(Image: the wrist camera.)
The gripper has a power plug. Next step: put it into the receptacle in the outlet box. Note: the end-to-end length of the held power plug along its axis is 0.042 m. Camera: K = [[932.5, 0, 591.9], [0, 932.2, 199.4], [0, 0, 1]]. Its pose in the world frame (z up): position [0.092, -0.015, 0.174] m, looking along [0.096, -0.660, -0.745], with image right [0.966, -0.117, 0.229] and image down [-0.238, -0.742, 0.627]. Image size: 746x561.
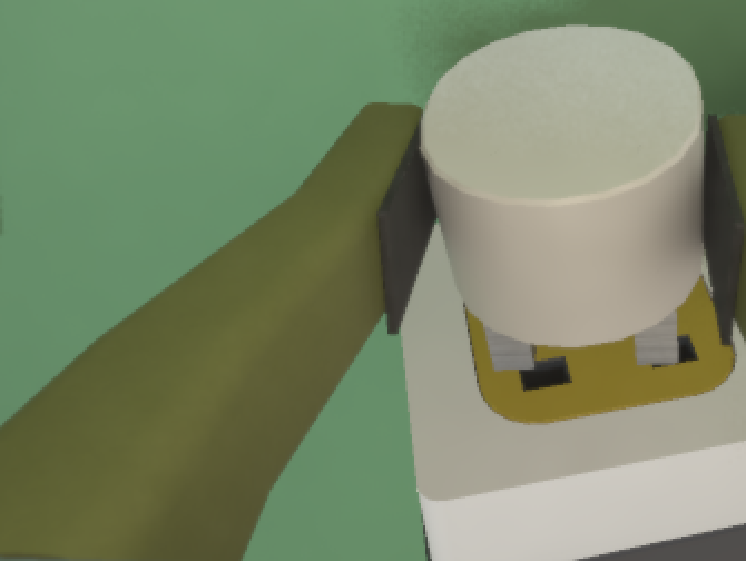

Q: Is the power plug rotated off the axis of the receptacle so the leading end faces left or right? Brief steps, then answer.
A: Leading end at (587, 313)
30 mm back along its center line: (569, 170)
If it were straight, that would be at (588, 168)
The difference has a component of 19.2 px left
At about 7.04 px/mm, that's 19.2 / 7.04 = 2.7 mm
Its rear end leans asin(2.7 / 30) = 5° that way, so its leading end points right
So: Right

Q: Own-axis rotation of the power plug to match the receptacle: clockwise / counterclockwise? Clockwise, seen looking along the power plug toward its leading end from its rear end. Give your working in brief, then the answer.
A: Across its leading end, its midline runs from (501, 316) to (674, 309)
Matched to the receptacle, that would run from (502, 333) to (671, 293)
So it's rolled about 14° clockwise
So: Counterclockwise

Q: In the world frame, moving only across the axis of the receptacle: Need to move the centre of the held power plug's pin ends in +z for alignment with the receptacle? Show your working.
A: Move right ≈ 1.3 mm, along [0.96, -0.12, 0.23]
Move away from the camera ≈ 7.9 mm, along [0.23, -0.03, -0.97]
z: 1.3 × 0.23 + 7.9 × -0.97 = -7.4 mm
So: No

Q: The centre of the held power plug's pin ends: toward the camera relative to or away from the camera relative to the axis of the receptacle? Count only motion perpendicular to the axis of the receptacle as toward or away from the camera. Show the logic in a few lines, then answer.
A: Leading end at (587, 313), receptacle at (595, 321)
Gap along the axis ≈ 10.5 mm
Pushed straight in, it lands at (587, 355)
Its miss has a component of 34.3 px toward the camera
Scale that way ≈ 4.36 px/mm
Offset = 34.3 / 4.36 = 7.9 mm
So: Toward

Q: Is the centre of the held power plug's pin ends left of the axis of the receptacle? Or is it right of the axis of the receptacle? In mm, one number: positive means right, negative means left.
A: -1.3

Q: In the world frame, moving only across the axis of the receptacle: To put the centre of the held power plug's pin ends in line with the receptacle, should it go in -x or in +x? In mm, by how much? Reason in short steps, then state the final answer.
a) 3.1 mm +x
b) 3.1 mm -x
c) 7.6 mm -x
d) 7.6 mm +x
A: Move right ≈ 1.3 mm, along [0.96, -0.12, 0.23]
Move away from the camera ≈ 7.9 mm, along [0.23, -0.03, -0.97]
x: 1.3 × 0.96 + 7.9 × 0.23 = 3.1 mm
So: a

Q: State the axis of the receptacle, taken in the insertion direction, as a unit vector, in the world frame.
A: [-0.13, -0.99, 0.00]

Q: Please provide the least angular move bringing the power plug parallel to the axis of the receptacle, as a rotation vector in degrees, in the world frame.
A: [1, 0, -5]

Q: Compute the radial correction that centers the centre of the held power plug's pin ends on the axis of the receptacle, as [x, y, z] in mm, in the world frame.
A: [3.1, -0.4, -7.3]
